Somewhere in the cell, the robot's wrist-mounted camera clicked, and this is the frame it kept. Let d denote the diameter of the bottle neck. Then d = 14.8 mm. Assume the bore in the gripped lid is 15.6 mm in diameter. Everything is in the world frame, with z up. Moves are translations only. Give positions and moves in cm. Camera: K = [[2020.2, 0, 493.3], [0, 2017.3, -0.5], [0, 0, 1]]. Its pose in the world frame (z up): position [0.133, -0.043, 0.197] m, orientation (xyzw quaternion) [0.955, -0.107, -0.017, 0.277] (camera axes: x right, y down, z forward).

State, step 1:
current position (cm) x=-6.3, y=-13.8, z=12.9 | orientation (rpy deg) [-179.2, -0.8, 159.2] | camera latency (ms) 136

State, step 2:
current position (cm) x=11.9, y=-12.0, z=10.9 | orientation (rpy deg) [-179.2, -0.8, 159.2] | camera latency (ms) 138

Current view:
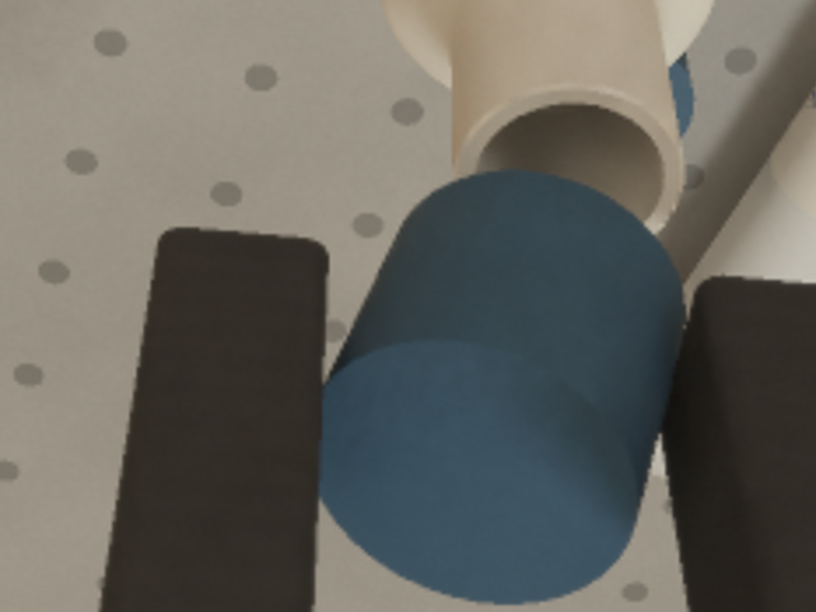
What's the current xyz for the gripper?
x=11.9, y=-12.0, z=10.9
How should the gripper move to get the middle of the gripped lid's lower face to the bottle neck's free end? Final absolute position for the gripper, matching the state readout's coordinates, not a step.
x=12.2, y=-11.8, z=10.1
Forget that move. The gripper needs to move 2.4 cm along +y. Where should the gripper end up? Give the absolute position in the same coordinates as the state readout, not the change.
x=11.9, y=-9.6, z=10.9
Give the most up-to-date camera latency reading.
138 ms
